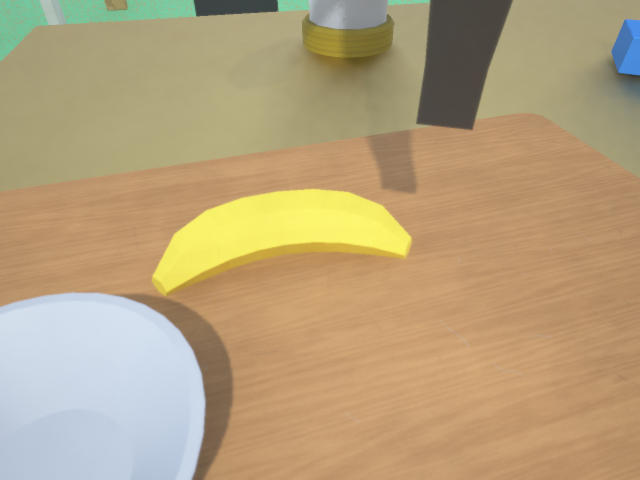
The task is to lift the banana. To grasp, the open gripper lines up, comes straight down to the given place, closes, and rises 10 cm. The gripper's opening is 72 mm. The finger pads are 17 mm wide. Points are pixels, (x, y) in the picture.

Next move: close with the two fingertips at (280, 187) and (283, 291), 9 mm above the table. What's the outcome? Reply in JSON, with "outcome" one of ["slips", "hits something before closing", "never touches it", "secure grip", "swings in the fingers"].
{"outcome": "secure grip"}
